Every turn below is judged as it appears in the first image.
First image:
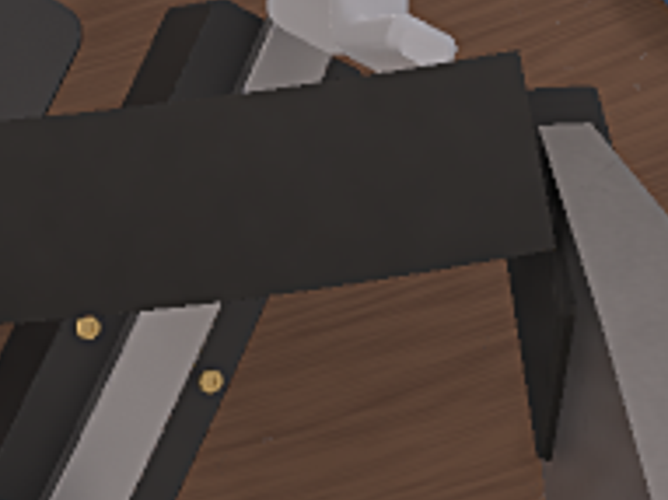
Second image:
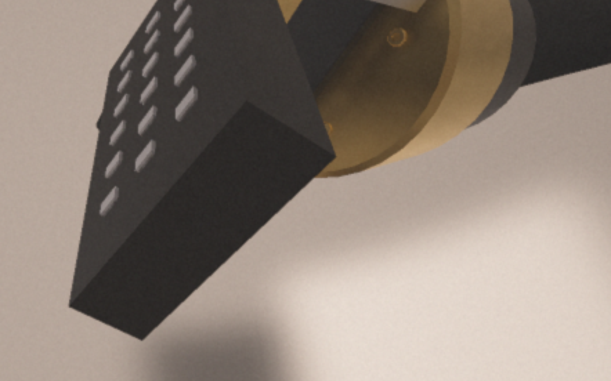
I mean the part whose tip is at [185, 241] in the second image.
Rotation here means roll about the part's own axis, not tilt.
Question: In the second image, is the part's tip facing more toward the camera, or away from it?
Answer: Toward

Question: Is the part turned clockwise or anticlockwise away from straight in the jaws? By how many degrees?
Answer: 8° anticlockwise
